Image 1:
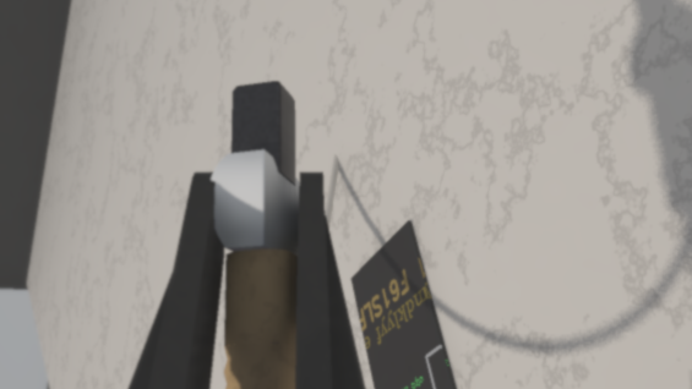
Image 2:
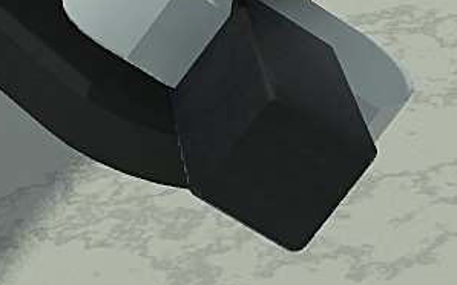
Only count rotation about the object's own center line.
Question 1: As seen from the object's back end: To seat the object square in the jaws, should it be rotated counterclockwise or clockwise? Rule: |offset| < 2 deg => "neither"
Clockwise
